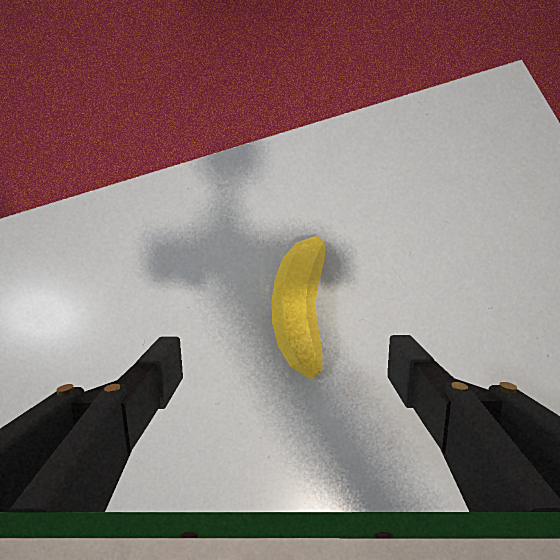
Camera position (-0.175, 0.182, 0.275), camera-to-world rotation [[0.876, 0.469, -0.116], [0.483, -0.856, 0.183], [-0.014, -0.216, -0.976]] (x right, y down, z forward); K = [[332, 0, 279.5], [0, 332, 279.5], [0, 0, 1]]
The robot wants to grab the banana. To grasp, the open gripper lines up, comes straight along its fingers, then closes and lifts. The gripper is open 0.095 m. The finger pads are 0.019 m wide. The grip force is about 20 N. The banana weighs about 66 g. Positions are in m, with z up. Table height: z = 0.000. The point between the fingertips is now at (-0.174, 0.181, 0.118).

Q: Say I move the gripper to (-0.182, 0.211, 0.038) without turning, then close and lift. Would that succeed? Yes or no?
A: No

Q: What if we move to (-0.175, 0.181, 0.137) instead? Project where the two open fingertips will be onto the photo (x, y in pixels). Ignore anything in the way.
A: (165, 357) and (400, 356)

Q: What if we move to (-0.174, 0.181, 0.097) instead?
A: (193, 357) and (376, 356)
